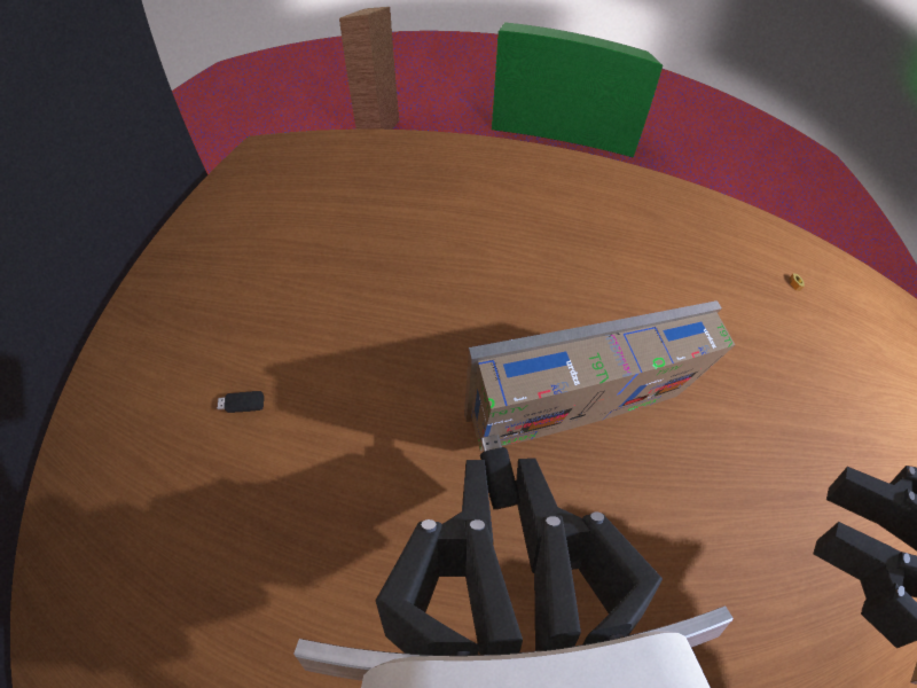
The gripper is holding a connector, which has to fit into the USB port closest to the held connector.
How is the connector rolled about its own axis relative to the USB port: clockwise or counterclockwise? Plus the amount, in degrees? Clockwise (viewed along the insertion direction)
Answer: Hard to tell from this view: somewhere between 19° clockwise and 9° counterclockwise. I'd look again from closer, or from another side.
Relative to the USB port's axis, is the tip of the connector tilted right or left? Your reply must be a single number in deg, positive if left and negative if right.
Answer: -1
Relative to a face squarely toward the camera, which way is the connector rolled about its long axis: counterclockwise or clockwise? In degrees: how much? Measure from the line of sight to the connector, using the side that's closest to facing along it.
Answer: Hard to tell from this view: somewhere between 24° clockwise and 5° counterclockwise. A closer look or another angle would help.
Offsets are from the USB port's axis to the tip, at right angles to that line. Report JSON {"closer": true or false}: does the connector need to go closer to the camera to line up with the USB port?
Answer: {"closer": false}
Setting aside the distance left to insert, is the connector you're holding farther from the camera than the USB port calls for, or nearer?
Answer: Nearer
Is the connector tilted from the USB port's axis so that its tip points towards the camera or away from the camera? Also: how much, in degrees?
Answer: away, 4°
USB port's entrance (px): [509, 434]
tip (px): [489, 436]
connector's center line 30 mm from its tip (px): [505, 502]
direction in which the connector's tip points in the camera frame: [-0.19, -0.81, 0.56]
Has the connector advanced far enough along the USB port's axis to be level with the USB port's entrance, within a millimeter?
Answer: yes
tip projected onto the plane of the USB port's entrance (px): [489, 436]
